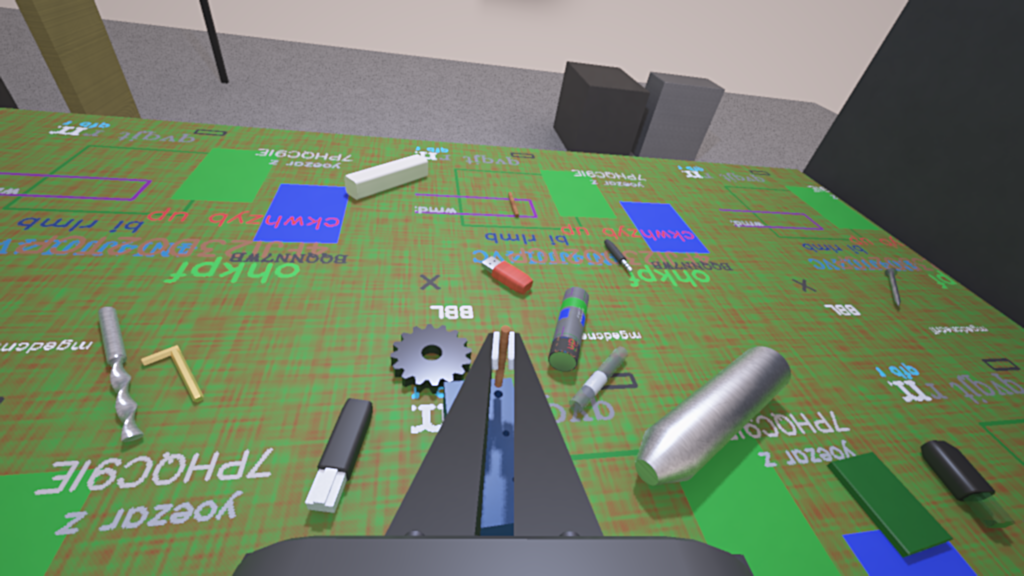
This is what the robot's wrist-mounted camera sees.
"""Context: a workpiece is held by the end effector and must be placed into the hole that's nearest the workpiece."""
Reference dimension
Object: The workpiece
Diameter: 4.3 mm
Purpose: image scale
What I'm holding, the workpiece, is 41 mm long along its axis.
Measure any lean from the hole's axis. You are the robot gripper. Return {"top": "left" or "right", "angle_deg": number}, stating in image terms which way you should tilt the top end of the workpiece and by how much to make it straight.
{"top": "right", "angle_deg": 2}
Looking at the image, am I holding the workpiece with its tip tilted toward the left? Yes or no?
No
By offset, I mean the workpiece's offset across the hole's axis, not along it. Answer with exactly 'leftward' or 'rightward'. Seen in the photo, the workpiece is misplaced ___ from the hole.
leftward
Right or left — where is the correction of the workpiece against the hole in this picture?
Right
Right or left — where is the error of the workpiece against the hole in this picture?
Left
